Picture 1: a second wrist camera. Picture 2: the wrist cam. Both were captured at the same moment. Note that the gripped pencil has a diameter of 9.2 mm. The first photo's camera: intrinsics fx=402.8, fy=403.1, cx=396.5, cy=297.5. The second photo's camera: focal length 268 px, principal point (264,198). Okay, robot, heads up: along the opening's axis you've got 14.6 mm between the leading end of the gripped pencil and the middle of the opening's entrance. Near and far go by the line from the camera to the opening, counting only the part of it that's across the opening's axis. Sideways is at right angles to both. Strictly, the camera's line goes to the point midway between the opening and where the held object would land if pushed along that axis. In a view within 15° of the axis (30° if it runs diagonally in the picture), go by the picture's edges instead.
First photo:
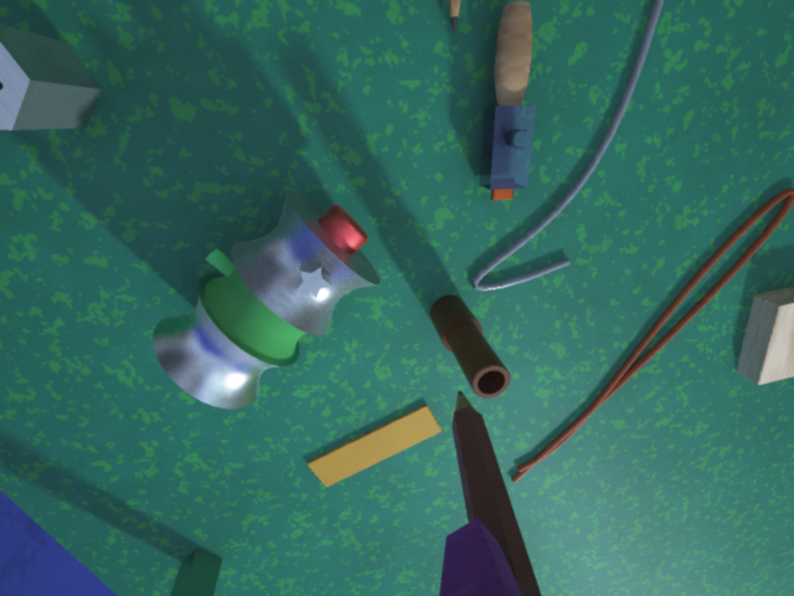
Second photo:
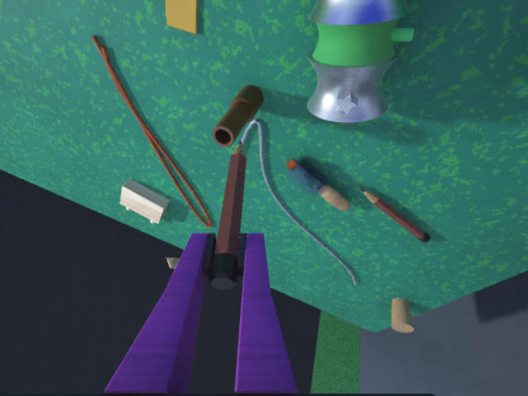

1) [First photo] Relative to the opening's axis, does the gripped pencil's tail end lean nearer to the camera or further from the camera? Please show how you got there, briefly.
If it were straight, the gripped pencil would be seen about 41° from end-on
It's seen about 26° from end-on
Its tail end leans 41 - 26 = 15° nearer to the camera, so its leading end points further from the camera
Answer: Nearer
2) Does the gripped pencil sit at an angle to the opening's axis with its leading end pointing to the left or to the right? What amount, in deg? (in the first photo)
4° right
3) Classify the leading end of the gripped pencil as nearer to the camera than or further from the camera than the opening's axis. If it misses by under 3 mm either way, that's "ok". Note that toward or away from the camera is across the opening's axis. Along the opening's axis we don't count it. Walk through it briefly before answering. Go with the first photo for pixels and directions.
The first photo: leading end at (459,391), opening at (491,382)
The second photo: leading end at (240,141), opening at (222,136)
Let g be the gap along the axis, d the offset away from the first photo's camera, and s the offset to the right in the first photo
s ≈ -11.2 mm
In the first photo it looks -2.5 mm out along the axis: 0.66 g + 0.75 d + 0.04 s = -2.5
In the second photo it looks 9.0 mm across the axis (right is positive): -0.89 d + 0.45 s = 9.0
Solving: g = 14.8 mm, d = -15.8 mm
Answer: Nearer
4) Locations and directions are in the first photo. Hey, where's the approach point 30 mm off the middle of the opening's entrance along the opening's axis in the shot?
(527,440)
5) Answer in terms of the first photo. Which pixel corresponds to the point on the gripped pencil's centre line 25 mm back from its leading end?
(470,433)
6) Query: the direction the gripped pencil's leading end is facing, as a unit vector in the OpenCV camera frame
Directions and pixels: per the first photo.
[0.04, -0.22, 0.97]
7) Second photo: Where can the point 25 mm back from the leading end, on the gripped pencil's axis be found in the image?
(237,167)
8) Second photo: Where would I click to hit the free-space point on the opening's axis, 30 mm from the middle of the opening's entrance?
(202,164)
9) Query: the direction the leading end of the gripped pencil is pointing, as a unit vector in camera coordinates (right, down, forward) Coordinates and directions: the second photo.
[0.00, -0.67, 0.74]
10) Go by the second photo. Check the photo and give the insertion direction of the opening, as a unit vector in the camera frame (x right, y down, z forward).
[0.27, -0.67, 0.69]
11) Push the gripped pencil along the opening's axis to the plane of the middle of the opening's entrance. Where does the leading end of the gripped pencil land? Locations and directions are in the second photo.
(248,128)
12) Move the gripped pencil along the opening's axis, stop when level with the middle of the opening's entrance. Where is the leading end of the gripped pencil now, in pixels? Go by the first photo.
(447,366)
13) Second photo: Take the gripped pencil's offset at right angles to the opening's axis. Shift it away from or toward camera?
Away
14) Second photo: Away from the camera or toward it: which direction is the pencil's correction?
Away from the camera.
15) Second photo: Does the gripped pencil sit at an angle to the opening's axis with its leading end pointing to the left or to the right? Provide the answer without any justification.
Left
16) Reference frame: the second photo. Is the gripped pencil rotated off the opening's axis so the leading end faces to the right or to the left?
Left
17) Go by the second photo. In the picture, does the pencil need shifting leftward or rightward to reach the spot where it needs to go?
It needs shifting leftward.
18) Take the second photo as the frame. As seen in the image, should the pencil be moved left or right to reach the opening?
Left
